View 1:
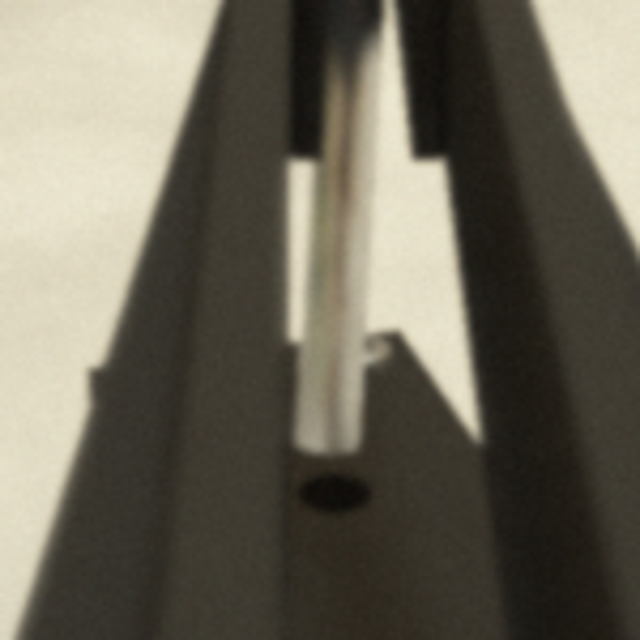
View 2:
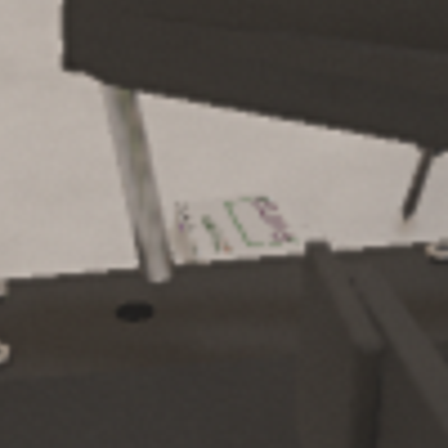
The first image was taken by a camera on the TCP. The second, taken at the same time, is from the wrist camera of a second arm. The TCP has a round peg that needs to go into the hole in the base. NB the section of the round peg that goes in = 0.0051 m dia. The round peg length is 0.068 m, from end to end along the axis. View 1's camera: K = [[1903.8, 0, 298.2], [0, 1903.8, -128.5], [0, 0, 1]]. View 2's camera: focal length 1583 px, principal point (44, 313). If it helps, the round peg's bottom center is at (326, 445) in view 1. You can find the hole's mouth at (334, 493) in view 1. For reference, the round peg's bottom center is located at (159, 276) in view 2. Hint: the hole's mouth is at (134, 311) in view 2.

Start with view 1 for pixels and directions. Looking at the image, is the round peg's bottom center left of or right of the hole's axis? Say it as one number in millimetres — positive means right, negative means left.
-0.6

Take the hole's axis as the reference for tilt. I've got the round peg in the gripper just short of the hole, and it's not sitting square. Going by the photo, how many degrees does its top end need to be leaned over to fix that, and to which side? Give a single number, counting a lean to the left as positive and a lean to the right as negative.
3.4°

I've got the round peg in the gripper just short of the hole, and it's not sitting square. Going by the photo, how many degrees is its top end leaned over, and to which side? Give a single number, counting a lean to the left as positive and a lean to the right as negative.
-3.4°

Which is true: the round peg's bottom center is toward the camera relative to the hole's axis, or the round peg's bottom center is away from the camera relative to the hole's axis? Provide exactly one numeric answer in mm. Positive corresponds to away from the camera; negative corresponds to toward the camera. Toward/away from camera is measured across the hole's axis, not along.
-4.0

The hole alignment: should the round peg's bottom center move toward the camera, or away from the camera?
away

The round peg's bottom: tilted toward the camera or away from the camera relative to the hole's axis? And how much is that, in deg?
toward, 9.5°
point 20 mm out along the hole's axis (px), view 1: (334, 265)
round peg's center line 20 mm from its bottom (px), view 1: (341, 194)
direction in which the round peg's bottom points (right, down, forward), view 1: [-0.06, 1.00, 0.05]
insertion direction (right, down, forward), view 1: [0.00, 0.98, 0.22]
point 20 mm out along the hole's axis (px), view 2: (128, 190)
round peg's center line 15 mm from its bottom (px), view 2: (139, 182)
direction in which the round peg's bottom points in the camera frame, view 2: [0.22, 0.89, 0.39]
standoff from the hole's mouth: 6.6 mm
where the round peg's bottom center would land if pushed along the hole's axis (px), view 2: (160, 315)
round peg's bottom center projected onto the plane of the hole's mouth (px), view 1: (326, 520)

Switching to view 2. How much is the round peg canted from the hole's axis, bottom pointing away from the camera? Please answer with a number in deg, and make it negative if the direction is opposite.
-5.2

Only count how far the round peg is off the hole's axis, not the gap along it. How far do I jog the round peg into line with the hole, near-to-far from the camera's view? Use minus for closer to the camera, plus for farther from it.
+1.4 mm

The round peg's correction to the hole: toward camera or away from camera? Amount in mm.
Away from camera, 1.4 mm.
